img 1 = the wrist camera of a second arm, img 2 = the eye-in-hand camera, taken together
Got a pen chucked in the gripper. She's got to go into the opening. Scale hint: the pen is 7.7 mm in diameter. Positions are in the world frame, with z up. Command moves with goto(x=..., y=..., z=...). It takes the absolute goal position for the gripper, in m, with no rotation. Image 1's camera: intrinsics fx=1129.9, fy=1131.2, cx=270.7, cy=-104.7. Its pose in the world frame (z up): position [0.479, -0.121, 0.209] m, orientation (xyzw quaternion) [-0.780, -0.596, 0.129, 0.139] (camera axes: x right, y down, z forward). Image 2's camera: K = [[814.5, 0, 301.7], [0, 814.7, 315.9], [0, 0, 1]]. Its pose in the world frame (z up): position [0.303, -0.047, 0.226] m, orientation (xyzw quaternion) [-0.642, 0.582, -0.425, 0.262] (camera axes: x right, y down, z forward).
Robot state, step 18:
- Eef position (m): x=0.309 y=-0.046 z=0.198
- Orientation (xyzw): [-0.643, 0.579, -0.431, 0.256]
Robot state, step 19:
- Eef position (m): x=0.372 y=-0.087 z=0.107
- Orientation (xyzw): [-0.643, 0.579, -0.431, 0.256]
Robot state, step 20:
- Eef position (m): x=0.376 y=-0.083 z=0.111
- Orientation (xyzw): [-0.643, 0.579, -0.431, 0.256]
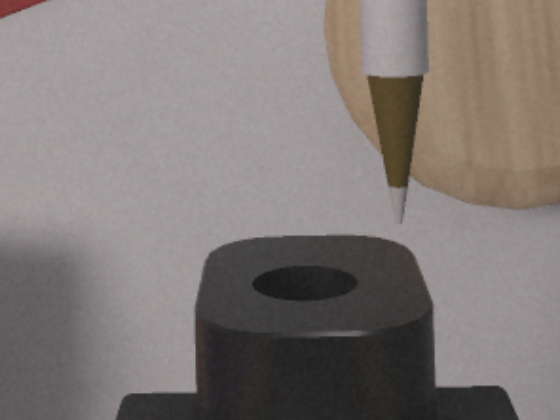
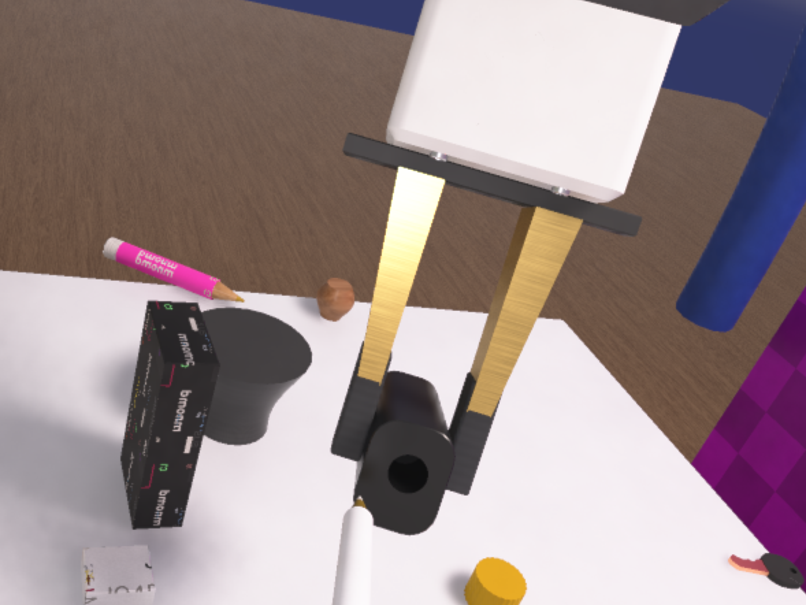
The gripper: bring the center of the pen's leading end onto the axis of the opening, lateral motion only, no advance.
goto(x=0.377, y=-0.094, z=0.120)
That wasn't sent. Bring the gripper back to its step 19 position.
goto(x=0.372, y=-0.087, z=0.107)
